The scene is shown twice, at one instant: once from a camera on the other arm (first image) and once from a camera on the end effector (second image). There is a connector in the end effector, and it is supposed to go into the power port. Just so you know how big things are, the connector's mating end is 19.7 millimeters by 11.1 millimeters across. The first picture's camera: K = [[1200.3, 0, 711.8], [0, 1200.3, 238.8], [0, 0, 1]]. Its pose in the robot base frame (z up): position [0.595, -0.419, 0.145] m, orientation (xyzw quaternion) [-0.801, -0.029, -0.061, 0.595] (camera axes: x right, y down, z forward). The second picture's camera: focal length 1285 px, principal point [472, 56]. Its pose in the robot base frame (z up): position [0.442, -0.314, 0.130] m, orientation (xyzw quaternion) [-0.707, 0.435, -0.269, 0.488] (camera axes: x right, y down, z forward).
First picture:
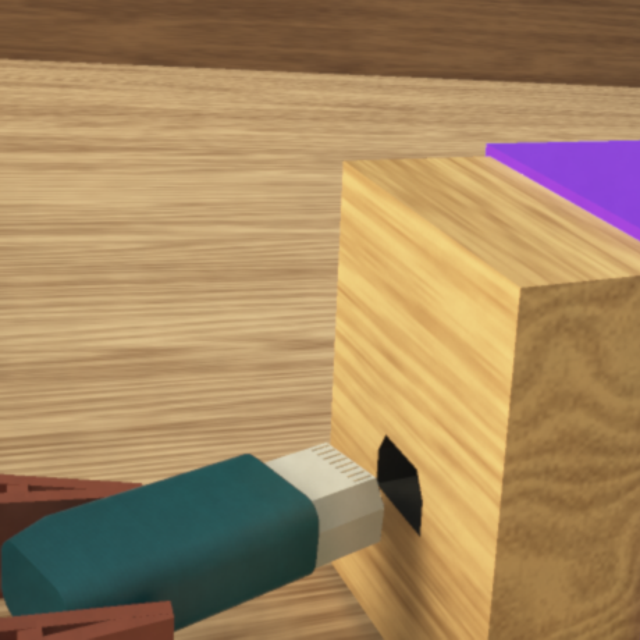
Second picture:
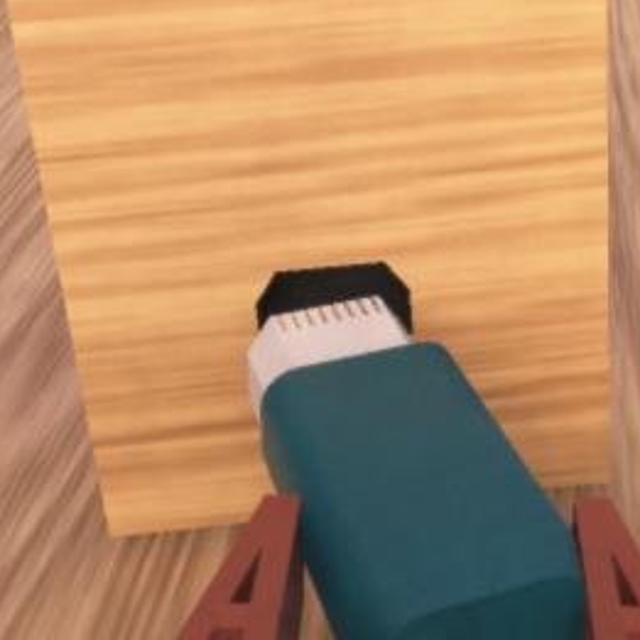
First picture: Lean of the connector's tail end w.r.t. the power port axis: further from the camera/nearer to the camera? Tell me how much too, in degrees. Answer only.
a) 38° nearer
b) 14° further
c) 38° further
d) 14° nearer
d
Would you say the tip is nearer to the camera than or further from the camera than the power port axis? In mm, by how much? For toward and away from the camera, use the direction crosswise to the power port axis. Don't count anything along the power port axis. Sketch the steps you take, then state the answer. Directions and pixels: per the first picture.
The first picture: tip at [349, 487], power port at [399, 480]
The second picture: tip at [325, 343], power port at [333, 304]
Let g be the gap along the axis, d the offset away from the first picture's camera, and s the offset downward in the first picture
s ≈ -0.6 mm
In the first picture it looks 8.5 mm out along the axis: 0.93 g + 0.36 d = 8.5
In the second picture it looks -1.2 mm across the axis (right is positive): -0.82 d + 0.58 s = -1.2
Solving: g = 8.7 mm, d = 1.0 mm
Final answer: further, 1.0 mm
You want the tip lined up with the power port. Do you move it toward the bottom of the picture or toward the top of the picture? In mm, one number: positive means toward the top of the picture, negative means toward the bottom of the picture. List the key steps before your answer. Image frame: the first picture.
Tip at [349, 487], power port at [399, 480]
Gap along the axis ≈ 8.7 mm
Pushed straight in, it lands at [396, 477]
Its miss has a component of 3.4 px toward the top of the picture
Scale that way ≈ 5.67 px/mm
Offset = 3.4 / 5.67 = 0.6 mm
Final answer: -0.6
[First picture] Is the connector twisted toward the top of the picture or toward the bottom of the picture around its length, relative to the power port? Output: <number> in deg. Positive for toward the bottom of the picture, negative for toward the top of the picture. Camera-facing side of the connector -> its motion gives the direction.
4
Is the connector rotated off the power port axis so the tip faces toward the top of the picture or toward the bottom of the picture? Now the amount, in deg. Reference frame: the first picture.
up, 8°
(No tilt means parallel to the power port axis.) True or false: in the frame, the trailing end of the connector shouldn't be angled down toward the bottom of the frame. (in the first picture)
True
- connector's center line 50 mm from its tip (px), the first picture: [51, 595]
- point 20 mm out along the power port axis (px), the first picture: [285, 503]
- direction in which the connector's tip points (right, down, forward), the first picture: [0.61, -0.15, 0.78]
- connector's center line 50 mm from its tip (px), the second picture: [477, 629]
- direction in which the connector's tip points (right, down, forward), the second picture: [-0.38, -0.33, 0.86]
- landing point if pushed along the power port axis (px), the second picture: [324, 305]
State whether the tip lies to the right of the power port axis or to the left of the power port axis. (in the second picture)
left
